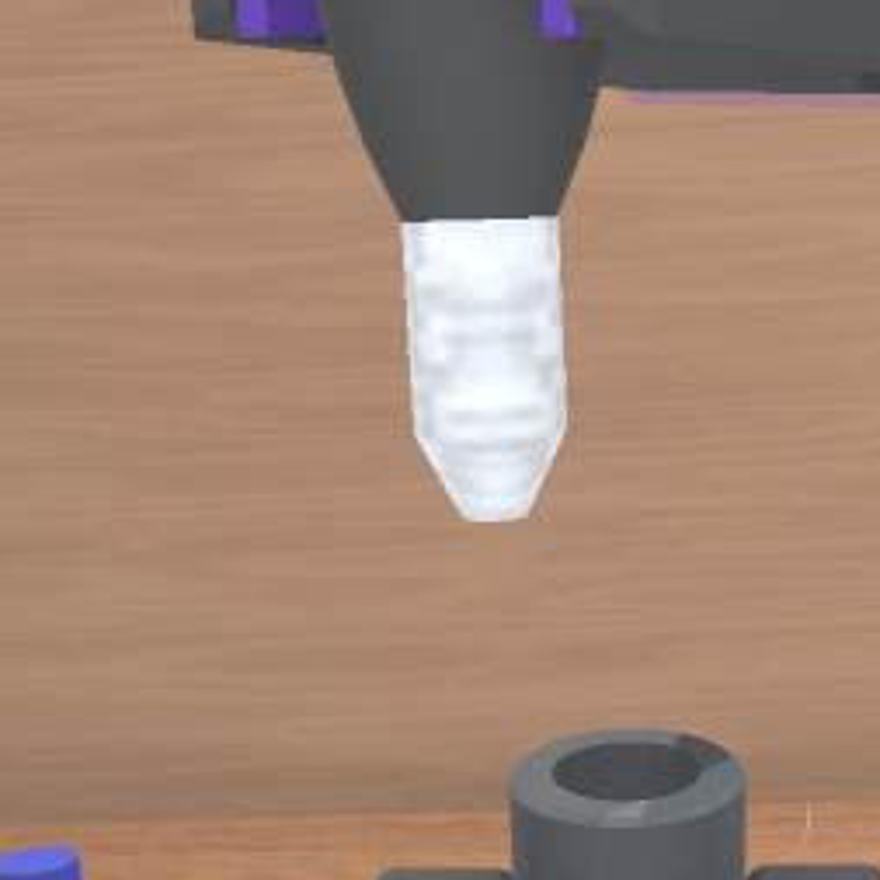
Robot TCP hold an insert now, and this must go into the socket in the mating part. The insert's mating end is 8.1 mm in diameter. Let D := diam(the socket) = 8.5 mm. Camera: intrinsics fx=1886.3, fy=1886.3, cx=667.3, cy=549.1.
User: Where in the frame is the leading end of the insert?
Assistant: (495, 515)

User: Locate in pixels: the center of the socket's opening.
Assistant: (626, 770)

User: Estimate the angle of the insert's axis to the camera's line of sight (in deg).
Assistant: 80.6

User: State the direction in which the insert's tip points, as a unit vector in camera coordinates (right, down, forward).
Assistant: [0.03, 0.98, 0.19]

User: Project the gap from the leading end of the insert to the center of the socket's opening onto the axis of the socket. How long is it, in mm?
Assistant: 15.6 mm

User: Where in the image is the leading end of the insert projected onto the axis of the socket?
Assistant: (620, 505)

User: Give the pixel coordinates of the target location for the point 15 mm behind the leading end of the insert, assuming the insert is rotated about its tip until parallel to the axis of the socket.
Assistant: (483, 235)

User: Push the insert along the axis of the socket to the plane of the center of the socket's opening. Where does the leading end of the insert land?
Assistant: (506, 783)

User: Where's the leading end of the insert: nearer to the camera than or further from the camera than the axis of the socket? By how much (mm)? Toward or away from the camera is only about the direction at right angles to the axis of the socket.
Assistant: 1.2 mm nearer

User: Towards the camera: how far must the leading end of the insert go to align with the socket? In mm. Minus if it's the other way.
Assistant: -1.2

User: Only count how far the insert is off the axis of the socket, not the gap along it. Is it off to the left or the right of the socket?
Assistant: left

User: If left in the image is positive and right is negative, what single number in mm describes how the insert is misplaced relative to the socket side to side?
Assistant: +6.8 mm

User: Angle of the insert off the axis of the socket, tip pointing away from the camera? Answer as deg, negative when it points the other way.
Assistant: -6.0

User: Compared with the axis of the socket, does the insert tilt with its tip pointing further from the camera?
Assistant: No
